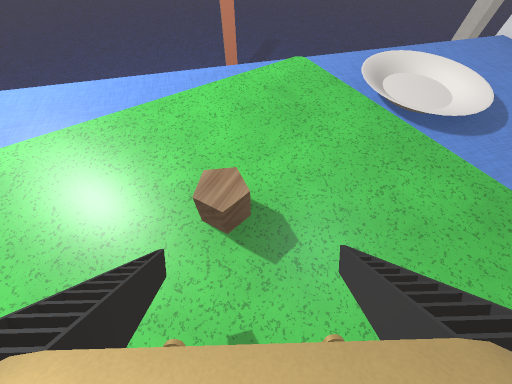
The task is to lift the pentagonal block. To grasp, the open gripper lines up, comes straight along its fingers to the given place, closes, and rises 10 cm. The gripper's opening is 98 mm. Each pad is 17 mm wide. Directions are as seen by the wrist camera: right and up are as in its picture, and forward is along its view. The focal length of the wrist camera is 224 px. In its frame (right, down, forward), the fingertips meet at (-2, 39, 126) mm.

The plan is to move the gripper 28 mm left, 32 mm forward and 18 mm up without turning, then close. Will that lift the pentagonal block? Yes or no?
No
